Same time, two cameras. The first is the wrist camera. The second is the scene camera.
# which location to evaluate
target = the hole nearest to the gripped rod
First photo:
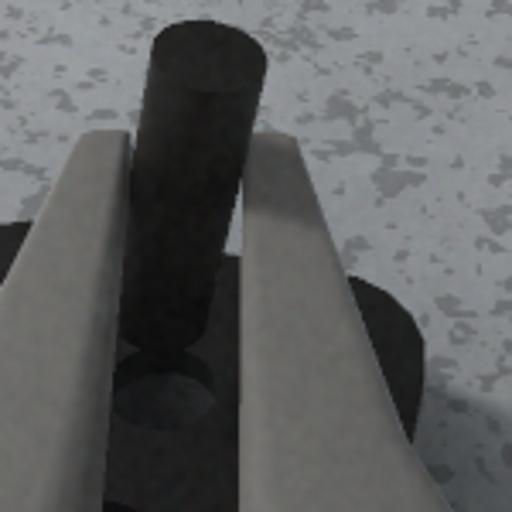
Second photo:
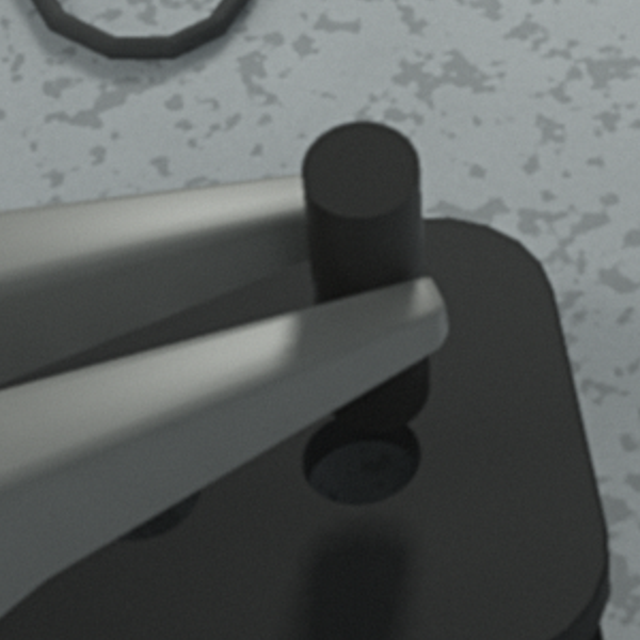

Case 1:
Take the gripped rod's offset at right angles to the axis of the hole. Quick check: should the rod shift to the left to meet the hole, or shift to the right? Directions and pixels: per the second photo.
It should shift to the left.

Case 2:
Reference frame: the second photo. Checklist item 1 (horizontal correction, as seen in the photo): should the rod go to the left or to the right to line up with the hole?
Left

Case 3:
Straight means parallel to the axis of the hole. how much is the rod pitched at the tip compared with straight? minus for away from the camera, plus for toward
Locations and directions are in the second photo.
-10°

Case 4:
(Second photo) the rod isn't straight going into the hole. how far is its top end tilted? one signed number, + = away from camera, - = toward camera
-10°

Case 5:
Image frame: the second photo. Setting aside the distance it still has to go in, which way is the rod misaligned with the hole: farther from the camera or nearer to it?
Farther

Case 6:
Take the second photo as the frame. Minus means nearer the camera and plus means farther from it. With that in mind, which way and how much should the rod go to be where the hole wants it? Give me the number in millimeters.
-0.6 mm

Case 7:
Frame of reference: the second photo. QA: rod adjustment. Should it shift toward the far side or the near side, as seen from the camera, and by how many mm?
Near side, 0.6 mm

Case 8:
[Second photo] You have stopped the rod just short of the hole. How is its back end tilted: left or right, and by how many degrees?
Right, 2°

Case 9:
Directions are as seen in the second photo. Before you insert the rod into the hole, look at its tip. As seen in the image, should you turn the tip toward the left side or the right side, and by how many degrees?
The right side, 2 degrees

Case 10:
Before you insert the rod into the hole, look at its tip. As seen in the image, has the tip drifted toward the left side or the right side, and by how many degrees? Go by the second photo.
The left side, 2 degrees
